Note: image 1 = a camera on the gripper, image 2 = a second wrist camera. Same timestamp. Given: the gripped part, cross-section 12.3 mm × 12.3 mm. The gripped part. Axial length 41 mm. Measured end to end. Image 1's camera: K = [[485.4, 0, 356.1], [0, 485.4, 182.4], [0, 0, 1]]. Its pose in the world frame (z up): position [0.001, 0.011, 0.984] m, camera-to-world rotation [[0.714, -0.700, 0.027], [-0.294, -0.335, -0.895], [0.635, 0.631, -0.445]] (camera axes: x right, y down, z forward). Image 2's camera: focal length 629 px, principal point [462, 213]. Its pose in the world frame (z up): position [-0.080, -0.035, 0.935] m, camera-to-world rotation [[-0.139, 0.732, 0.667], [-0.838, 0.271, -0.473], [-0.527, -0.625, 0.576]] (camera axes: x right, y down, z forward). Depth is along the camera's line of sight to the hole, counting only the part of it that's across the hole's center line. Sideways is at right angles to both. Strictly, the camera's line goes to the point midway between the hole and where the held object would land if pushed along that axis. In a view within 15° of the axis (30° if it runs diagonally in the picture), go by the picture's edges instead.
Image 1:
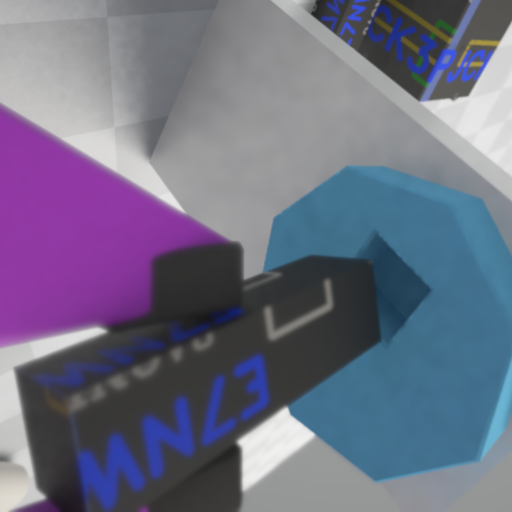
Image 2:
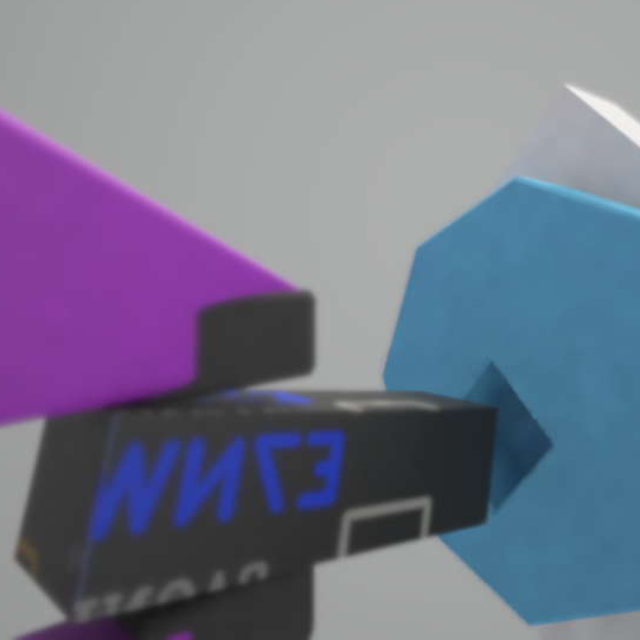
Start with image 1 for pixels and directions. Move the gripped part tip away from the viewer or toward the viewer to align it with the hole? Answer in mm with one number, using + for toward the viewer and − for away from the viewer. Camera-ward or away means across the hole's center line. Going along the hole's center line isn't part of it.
1

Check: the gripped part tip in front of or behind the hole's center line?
Behind

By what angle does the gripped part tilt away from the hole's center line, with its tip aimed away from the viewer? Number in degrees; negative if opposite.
-5

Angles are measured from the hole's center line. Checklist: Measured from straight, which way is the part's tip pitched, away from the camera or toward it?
The tip is pitched 5° toward the camera.

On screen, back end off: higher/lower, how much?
Lower, 6°

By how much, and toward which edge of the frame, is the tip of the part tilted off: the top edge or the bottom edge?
6° toward the top edge
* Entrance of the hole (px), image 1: [380, 289]
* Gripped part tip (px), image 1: [344, 295]
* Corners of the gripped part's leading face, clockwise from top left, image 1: [310, 254], [372, 259], [381, 340], [319, 328]
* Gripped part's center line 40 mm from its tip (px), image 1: [62, 441]
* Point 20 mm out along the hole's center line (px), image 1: [298, 318]
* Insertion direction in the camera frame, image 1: [0.59, -0.02, 0.81]
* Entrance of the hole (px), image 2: [491, 434]
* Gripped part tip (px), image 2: [451, 452]
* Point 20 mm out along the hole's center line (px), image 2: [366, 466]
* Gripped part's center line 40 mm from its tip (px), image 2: [76, 490]
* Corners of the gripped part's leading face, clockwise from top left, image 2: [420, 390], [498, 407], [486, 523], [407, 494]
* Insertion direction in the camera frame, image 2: [0.68, 0.09, 0.72]
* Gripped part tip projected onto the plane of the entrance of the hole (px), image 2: [497, 440]
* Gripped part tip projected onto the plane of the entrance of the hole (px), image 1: [374, 285]

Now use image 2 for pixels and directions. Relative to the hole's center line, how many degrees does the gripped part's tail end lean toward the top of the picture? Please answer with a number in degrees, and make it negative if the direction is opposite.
6

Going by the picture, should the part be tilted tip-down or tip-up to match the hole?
tip-up
